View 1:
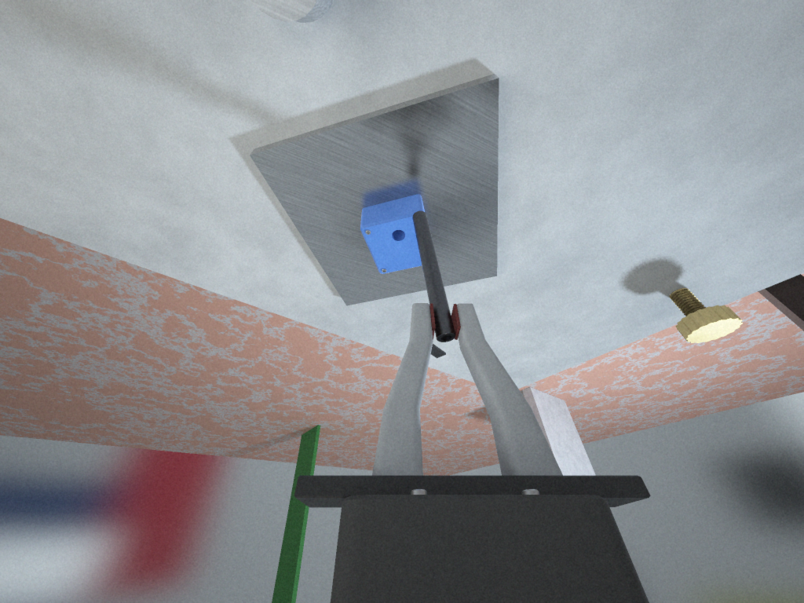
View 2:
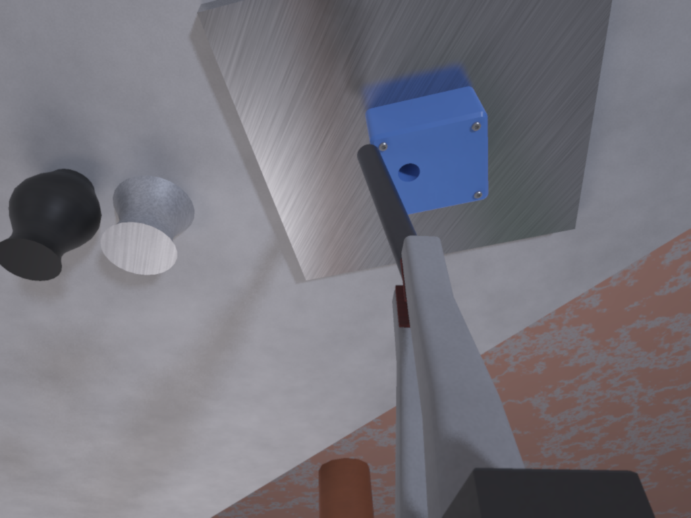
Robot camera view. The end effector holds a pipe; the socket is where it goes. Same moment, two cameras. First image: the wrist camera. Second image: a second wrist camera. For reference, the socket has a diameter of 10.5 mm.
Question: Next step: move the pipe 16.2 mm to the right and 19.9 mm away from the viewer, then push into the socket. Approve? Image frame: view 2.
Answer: Not yet. Swing the pipe's rear end 7° to the left and 2° away from the viewer, pivoting on its tip. Then make that move, and guide it straight in.
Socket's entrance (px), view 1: [398, 235]
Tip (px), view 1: [419, 216]
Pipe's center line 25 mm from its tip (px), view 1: [425, 241]
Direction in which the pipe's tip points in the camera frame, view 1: [-0.11, -0.82, 0.56]
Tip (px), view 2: [368, 154]
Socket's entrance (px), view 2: [409, 172]
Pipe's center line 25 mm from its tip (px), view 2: [380, 184]
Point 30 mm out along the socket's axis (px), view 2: [419, 212]
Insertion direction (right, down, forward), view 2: [-0.06, -0.70, 0.71]
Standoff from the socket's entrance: 7.5 mm
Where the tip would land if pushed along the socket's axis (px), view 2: [366, 145]
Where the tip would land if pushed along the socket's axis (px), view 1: [418, 210]
